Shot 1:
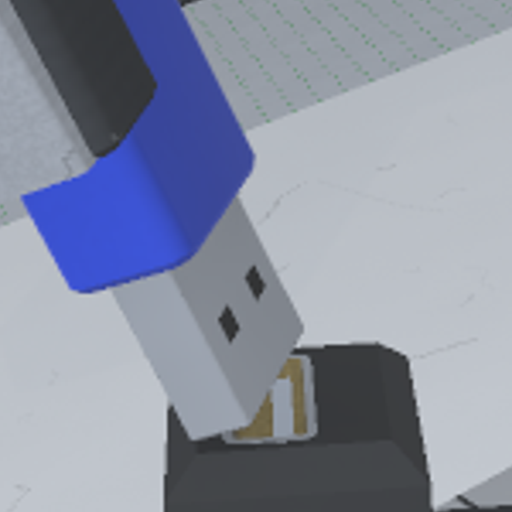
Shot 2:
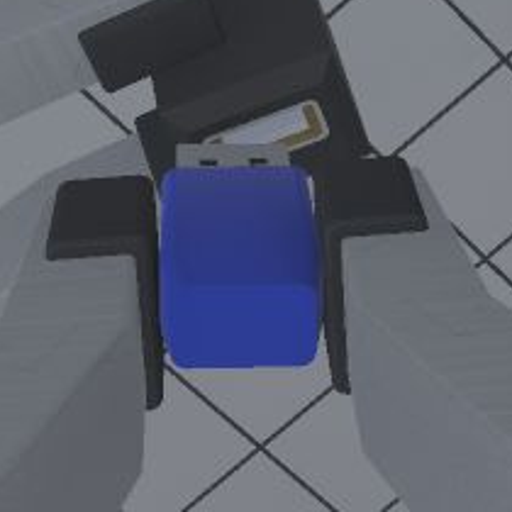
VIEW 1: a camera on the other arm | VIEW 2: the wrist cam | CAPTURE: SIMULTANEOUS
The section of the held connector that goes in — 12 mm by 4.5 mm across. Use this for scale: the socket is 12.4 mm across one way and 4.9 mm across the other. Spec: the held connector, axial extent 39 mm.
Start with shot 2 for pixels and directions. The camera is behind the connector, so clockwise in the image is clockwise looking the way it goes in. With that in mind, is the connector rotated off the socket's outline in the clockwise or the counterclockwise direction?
It's rotated off in the clockwise direction.
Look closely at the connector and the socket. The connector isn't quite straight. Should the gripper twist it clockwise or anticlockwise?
anticlockwise
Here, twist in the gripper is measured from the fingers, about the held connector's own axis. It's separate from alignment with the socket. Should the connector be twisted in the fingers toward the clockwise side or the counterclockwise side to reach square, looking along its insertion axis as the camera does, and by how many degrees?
the counterclockwise side, 4 degrees
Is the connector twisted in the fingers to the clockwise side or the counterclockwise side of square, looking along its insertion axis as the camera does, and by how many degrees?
the clockwise side, 4 degrees
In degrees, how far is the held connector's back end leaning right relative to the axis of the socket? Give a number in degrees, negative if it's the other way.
-3
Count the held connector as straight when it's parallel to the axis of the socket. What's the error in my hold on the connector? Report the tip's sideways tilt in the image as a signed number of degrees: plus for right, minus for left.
3°
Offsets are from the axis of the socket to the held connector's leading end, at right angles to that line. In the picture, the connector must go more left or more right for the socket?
More right
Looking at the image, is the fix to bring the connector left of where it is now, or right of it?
The fix is to bring it right.
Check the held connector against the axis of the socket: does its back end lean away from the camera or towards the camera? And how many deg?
21° towards
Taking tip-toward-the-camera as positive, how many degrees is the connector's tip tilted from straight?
-21 degrees
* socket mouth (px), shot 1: (268, 397)
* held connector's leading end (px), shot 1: (250, 384)
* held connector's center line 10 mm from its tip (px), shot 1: (182, 254)
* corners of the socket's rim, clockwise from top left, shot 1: (231, 362), (301, 358), (307, 435), (232, 440)
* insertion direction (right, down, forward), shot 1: [0.05, 0.94, 0.33]
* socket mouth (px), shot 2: (266, 138)
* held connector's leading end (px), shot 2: (231, 162)
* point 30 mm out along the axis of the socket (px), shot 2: (320, 341)
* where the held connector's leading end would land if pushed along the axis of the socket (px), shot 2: (227, 144)
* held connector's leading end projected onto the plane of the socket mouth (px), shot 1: (253, 425)
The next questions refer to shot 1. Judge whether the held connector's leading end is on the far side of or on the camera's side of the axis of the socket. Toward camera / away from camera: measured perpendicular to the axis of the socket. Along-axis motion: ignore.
camera's side
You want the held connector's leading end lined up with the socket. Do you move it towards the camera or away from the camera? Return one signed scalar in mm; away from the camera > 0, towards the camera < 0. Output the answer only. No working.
4.2
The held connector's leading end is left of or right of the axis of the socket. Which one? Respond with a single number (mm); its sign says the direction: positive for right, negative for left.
-1.1
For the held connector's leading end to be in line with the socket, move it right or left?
right
